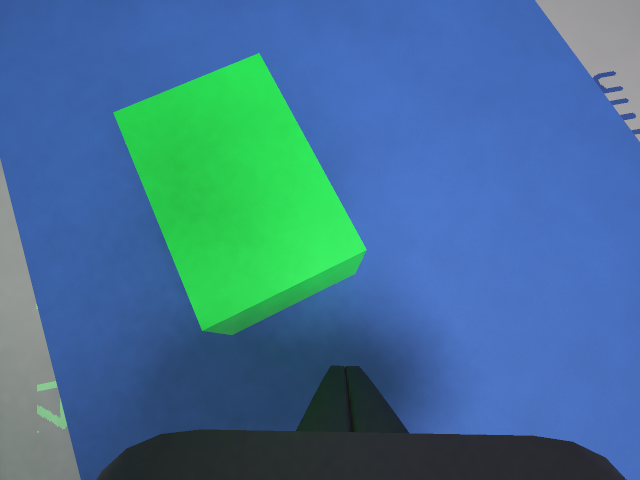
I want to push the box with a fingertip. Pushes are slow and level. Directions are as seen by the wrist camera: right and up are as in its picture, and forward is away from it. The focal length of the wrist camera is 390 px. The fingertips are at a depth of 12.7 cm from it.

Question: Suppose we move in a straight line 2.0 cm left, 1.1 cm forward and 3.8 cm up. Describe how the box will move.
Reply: It slides along with almost no turn.

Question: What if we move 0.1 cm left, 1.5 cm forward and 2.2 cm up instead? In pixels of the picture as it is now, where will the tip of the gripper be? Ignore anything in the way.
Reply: [339, 297]

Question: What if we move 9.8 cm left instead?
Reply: [41, 370]
